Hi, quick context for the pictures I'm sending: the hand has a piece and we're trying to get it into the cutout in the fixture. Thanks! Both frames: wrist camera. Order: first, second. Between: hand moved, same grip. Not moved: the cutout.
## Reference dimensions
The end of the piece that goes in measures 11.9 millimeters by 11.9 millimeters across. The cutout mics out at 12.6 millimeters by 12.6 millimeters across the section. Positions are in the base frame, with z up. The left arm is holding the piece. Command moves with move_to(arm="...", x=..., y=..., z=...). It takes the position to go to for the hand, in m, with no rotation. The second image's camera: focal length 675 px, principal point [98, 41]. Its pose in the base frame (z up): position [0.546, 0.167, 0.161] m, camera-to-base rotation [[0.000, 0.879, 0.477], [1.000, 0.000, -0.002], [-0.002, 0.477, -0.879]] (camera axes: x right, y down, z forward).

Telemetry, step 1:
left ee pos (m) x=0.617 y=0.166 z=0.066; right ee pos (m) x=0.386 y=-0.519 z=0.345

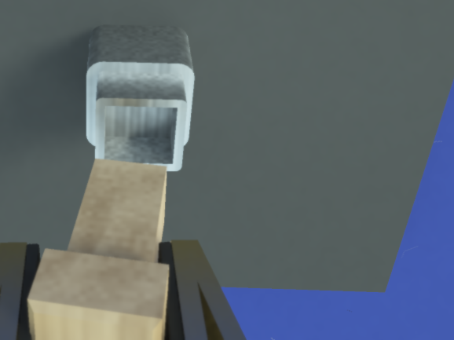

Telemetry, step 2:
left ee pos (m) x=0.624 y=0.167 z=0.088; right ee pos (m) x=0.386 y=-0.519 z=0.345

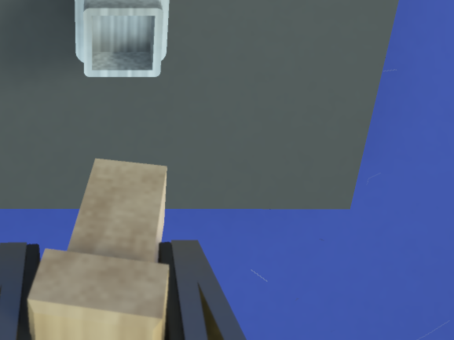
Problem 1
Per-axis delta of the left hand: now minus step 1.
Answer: x=0.007 y=0.001 z=0.022
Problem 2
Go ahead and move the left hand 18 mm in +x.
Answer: move_to(arm="left", x=0.642, y=0.167, z=0.088)
